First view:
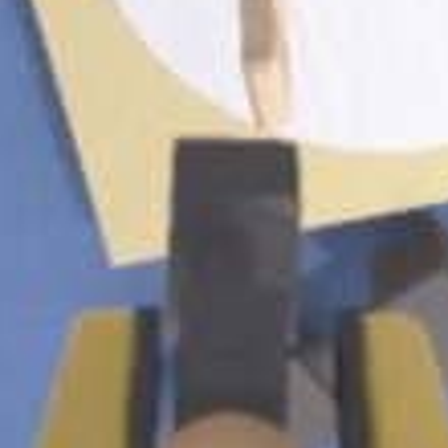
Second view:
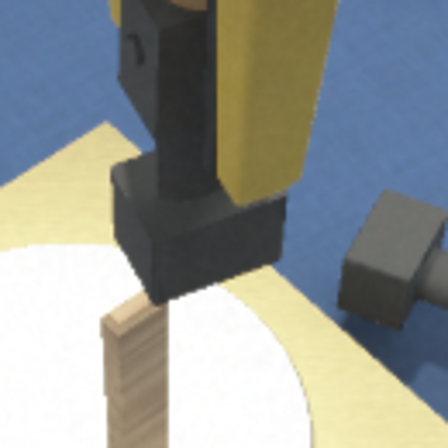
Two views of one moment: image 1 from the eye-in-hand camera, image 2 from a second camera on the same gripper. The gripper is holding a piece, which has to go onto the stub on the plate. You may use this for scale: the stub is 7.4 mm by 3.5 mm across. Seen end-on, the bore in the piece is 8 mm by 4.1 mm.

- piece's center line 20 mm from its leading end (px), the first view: (232, 340)
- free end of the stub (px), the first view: (266, 99)
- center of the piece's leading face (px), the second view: (197, 247)
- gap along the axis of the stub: 9.4 mm
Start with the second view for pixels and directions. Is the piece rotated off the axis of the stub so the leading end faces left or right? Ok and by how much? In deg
0 degrees
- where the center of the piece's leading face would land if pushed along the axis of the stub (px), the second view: (195, 304)
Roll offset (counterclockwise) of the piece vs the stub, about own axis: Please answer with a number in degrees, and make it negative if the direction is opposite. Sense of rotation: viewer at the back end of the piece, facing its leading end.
-16
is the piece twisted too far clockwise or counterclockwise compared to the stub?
clockwise
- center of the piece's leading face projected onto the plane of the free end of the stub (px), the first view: (232, 157)
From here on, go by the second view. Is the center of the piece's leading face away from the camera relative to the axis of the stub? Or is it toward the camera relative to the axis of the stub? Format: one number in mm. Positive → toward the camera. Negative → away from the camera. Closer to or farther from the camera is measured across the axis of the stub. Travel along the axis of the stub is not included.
0.1
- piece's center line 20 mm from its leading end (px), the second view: (200, 107)
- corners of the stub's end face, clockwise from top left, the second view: (108, 313), (148, 286), (159, 296), (119, 323)
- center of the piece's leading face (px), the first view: (232, 209)
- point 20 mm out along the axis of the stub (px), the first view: (270, 213)
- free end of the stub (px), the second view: (134, 304)
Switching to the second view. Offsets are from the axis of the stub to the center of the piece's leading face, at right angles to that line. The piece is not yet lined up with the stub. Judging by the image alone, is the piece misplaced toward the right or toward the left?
Toward the right
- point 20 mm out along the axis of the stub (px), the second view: (130, 177)
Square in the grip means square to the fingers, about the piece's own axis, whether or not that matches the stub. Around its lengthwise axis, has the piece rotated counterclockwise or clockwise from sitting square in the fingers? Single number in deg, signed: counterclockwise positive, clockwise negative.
-2
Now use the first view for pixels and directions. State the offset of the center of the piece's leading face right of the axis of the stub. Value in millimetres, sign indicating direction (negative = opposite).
-3.3
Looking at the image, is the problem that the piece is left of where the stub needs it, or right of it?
It's left of it.
